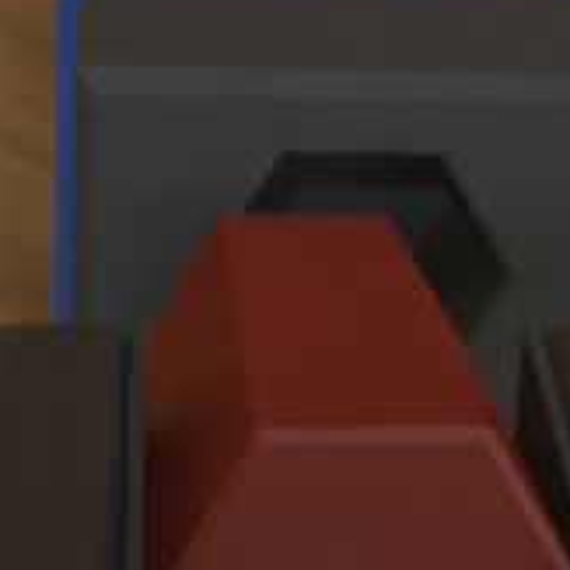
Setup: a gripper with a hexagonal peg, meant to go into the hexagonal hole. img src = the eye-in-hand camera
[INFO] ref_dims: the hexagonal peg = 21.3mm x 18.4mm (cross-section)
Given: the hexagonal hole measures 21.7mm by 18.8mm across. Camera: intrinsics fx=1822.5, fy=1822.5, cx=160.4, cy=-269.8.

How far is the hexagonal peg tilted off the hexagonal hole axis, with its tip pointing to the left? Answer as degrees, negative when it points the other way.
+3
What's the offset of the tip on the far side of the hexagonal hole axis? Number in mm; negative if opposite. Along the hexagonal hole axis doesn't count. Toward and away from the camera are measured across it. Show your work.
Tip at (302, 356), hexagonal hole at (356, 276)
Gap along the axis ≈ 12.7 mm
Pushed straight in, it lands at (288, 249)
Its miss has a component of 36.3 px nearer to the camera
Scale that way ≈ 12.59 px/mm
Offset = 36.3 / 12.59 = 2.9 mm
Answer: -2.9
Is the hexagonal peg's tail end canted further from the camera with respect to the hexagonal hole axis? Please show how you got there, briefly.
If it were straight, the hexagonal peg would be seen about 34° from end-on
It's seen about 21° from end-on
Its tail end leans 34 - 21 = 13° nearer to the camera, so its tip points further from the camera
Answer: No
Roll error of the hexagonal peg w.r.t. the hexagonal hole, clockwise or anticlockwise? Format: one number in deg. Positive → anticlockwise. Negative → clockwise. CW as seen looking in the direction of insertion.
+1
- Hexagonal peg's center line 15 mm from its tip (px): (328, 457)
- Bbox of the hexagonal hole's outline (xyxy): [212, 155, 500, 392]
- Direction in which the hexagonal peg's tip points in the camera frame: [-0.02, -0.03, 1.00]
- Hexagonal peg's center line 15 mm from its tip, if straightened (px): (323, 515)
